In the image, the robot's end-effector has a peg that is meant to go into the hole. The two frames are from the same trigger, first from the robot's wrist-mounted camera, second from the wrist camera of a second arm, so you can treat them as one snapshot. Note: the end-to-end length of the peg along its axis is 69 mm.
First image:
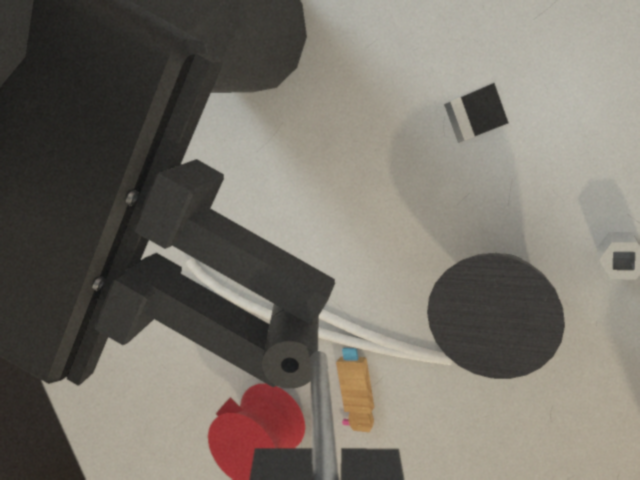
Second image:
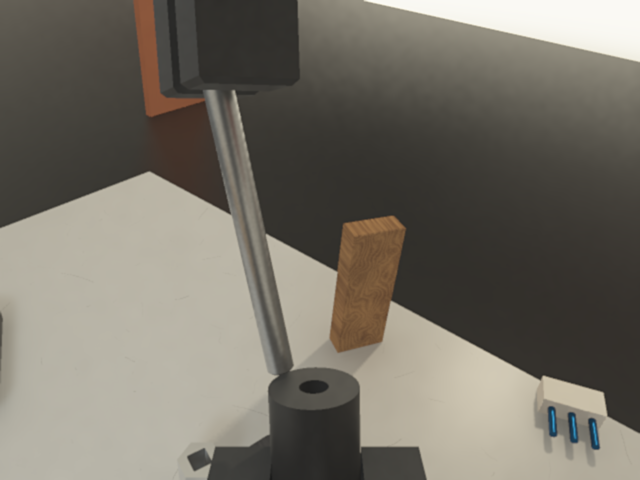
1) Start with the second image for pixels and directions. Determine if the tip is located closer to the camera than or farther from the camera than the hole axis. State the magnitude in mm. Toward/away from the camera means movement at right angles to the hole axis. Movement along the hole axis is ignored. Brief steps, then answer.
The second image: tip at x=281, y=369, hole at x=313, y=386
The first image: tip at x=318, y=358, hole at x=289, y=365
Let g be the gap along the axis, d the offset away from the second image's camera, and s the offset to the right in the second image
s ≈ -6.0 mm
In the second image it looks 3.4 mm out along the axis: 0.9 g + 0.44 d + 0.02 s = 3.4
In the first image it looks 8.3 mm across the axis (right is positive): 0.95 d - 0.3 s = 8.3
Solving: g = 0.6 mm, d = 6.8 mm
Answer: Farther, 6.8 mm
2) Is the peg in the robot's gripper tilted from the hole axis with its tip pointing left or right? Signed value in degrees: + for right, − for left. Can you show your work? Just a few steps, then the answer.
Tip at x=281, y=369
50 mm back along its center line: x=222, y=108
If it were straight, that would be at x=270, y=104
The difference has a component of 46.6 px left
At about 5.76 px/mm, that's 46.6 / 5.76 = 8.1 mm
Its rear end leans asin(8.1 / 50) = 9° that way, so its tip points right
Answer: 9
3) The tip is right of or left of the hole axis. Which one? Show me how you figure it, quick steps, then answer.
Tip at x=281, y=369, hole at x=313, y=386
Gap along the axis ≈ 0.5 mm
Pushed straight in, it lands at x=281, y=372
Its miss has a component of 32.1 px left
Scale that way ≈ 5.32 px/mm
Offset = 32.1 / 5.32 = 6.0 mm
Answer: Left
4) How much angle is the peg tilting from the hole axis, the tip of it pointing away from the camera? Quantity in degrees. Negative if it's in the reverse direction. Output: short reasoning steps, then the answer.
If it were straight, the peg would be seen about 66° from end-on
It's seen about 64° from end-on
Its rear end leans 66 - 64 = 2° closer to the camera, so its tip points farther from the camera
Answer: 2
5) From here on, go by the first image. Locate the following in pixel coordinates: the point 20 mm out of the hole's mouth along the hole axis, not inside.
x=285, y=409
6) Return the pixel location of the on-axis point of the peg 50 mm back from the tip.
x=324, y=464
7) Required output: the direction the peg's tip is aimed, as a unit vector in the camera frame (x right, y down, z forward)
[-0.03, -0.21, 0.98]
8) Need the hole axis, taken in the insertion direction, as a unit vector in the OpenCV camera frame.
[0.01, -0.36, 0.93]
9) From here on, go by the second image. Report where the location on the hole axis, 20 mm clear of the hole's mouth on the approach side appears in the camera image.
x=310, y=280
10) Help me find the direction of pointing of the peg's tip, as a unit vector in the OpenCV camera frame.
[0.18, 0.96, 0.22]
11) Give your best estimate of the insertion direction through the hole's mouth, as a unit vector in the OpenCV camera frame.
[0.02, 0.98, 0.18]
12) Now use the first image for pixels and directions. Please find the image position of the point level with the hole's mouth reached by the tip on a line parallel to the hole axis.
x=318, y=357
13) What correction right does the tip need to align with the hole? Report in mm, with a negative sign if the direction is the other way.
-8.4
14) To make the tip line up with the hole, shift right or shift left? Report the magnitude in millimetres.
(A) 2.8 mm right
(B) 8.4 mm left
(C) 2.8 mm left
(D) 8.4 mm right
B
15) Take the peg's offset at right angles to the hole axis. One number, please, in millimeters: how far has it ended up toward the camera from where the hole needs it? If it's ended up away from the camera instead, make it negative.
+3.3 mm
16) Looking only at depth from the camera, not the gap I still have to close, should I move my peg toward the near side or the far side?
Toward the far side.
